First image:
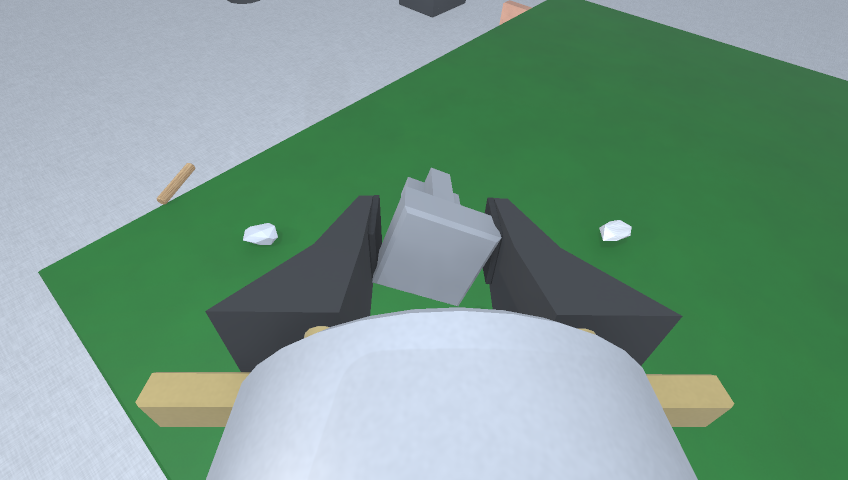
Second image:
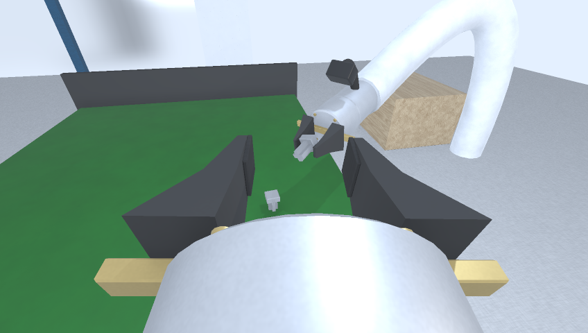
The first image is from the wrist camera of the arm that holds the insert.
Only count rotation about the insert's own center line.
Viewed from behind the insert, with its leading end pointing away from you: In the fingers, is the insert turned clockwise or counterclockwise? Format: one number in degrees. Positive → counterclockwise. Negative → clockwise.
-20
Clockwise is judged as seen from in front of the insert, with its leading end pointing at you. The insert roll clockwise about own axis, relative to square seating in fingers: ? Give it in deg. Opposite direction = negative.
-20
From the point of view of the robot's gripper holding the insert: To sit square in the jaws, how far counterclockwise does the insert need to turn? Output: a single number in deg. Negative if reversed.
20
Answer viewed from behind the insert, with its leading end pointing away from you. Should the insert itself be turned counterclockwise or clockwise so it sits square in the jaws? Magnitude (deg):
Counterclockwise, 20°
